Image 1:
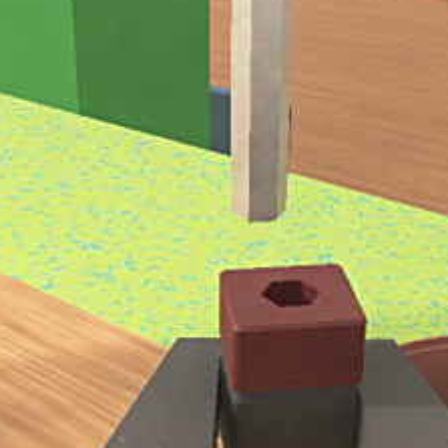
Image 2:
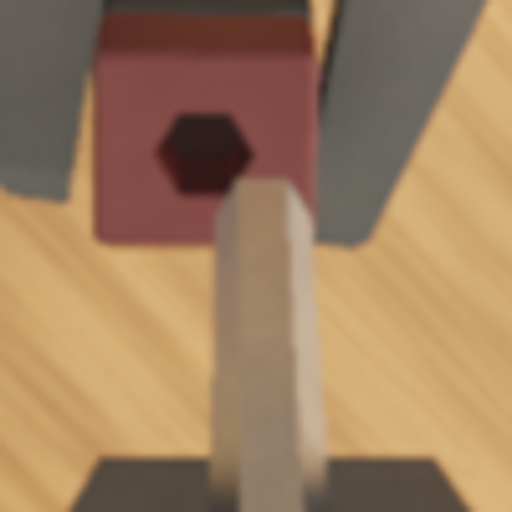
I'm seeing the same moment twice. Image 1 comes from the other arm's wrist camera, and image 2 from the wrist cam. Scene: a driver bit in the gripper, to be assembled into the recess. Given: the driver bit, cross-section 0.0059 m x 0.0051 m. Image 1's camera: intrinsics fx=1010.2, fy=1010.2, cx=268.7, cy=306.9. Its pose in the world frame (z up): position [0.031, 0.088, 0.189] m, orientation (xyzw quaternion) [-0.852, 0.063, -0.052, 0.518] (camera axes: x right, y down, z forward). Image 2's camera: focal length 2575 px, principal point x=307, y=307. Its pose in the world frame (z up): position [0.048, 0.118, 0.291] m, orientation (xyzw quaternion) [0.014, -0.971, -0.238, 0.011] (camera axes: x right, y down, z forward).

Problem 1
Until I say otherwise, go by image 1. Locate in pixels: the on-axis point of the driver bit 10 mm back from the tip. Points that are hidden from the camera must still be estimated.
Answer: x=260, y=121
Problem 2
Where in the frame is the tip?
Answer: x=258, y=213
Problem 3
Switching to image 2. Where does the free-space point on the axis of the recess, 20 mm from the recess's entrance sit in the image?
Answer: x=200, y=281
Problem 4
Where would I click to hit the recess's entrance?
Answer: x=204, y=154
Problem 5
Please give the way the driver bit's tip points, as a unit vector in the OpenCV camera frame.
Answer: [-0.02, -0.42, 0.91]
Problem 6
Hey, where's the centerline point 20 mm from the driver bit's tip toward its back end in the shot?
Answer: x=265, y=358
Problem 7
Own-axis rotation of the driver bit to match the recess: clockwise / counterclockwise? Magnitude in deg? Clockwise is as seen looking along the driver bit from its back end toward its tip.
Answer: 0°
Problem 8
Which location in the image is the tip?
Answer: x=262, y=216
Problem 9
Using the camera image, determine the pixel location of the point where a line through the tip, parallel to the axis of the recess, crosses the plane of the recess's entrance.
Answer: x=261, y=157
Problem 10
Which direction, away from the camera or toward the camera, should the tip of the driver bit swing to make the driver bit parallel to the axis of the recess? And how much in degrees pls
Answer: 0°
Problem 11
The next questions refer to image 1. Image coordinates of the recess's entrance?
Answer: x=290, y=293
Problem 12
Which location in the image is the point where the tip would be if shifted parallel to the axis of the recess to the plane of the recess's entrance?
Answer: x=257, y=294
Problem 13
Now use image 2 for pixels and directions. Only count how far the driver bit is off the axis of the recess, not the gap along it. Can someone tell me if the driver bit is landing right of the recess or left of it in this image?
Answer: It's landing right of it.
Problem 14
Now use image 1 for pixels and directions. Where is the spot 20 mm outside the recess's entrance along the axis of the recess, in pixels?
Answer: x=296, y=119
